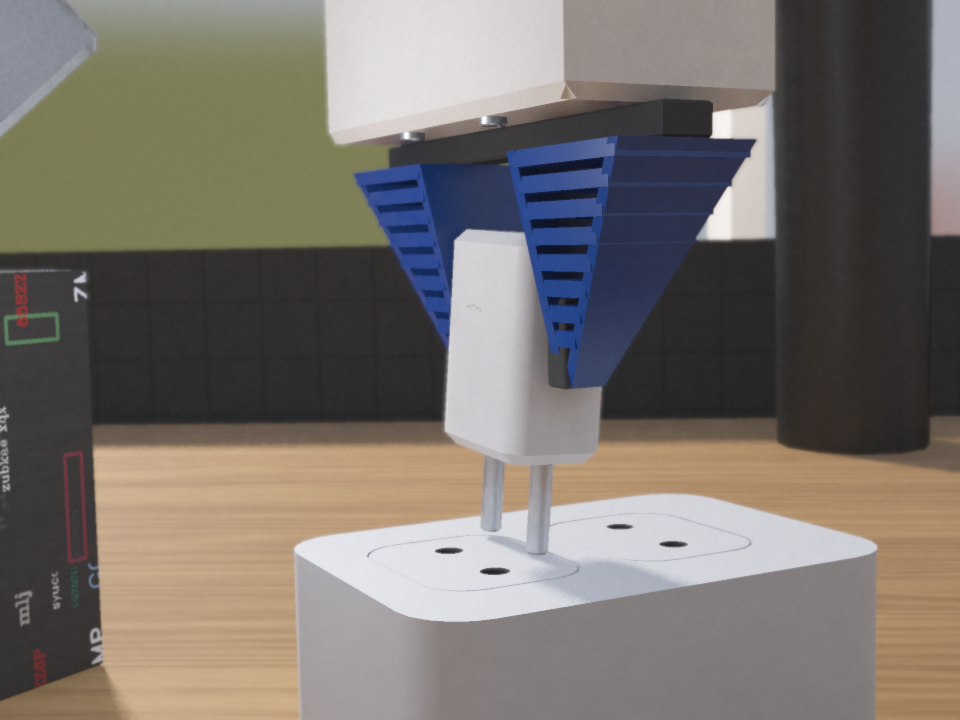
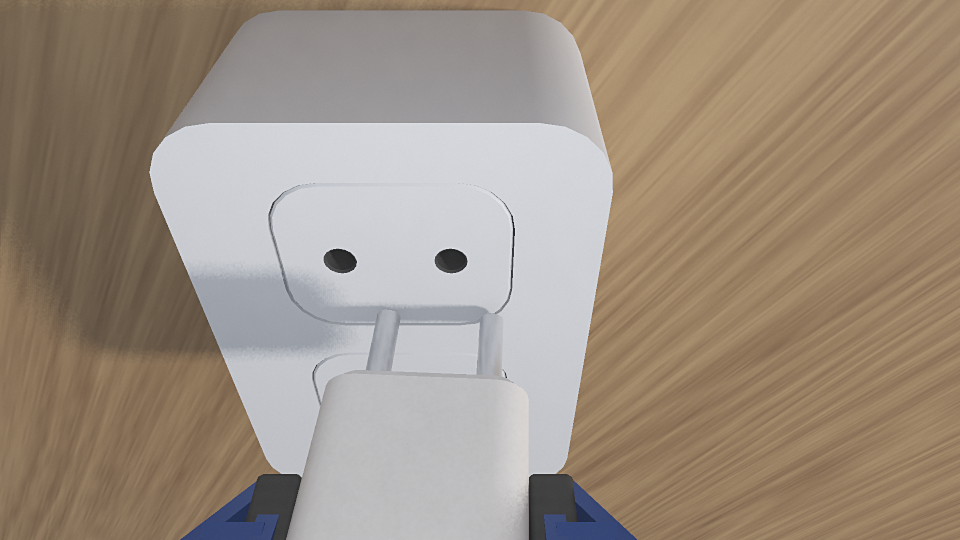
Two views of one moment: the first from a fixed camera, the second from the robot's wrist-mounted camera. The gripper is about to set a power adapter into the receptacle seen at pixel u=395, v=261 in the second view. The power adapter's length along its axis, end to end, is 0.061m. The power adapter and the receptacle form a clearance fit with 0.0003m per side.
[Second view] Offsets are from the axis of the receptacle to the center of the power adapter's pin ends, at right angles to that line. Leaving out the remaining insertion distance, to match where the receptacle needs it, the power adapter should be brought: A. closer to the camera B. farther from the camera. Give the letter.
A
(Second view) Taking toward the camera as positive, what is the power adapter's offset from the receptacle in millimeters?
-12 mm
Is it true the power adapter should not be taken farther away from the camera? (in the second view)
Yes
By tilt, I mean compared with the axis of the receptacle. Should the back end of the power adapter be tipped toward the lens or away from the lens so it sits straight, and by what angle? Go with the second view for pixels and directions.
Toward the lens, 3.6°
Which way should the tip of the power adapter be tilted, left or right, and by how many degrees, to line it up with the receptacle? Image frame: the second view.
Left, 2.4 degrees
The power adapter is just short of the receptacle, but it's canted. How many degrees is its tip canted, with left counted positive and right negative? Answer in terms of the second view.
-2.4°
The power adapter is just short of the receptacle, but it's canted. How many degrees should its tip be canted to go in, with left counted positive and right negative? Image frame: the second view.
+2.4°
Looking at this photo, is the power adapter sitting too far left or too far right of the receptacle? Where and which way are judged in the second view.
It's sitting too far right.
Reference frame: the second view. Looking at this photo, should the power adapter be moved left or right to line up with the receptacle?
It should be moved left.
